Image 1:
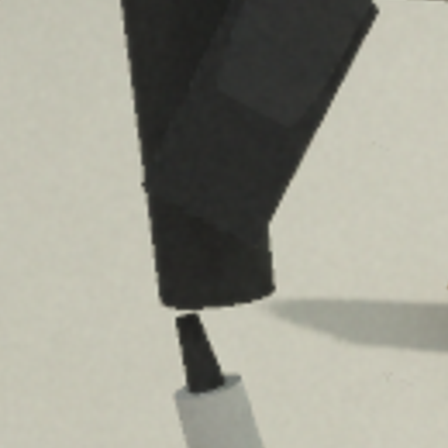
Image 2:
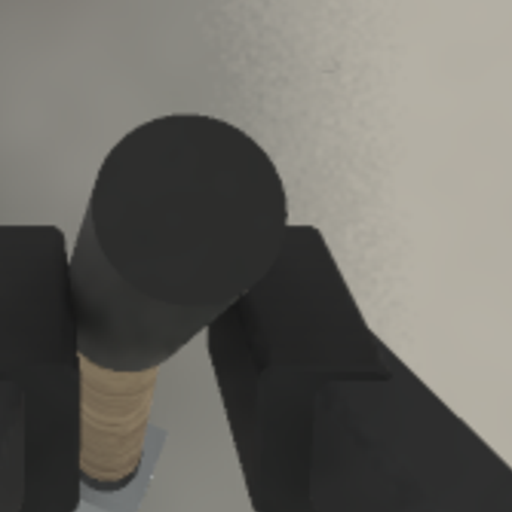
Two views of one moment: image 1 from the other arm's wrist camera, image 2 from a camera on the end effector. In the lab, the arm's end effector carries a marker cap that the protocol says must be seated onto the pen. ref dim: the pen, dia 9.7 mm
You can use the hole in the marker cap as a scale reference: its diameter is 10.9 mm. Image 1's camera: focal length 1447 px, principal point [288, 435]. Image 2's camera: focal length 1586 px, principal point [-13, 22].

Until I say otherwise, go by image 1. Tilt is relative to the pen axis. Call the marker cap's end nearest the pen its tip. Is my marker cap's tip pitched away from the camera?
No.

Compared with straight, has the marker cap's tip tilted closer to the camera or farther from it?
Closer to the camera.

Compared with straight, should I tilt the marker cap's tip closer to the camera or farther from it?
Farther from the camera.

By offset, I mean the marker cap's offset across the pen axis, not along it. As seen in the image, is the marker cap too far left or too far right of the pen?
Too far right

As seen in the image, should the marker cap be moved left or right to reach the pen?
Left

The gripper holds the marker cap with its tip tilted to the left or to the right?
The tip is tilted to the left.

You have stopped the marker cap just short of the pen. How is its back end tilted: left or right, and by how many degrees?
Right, 9°

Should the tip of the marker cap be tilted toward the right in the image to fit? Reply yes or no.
yes
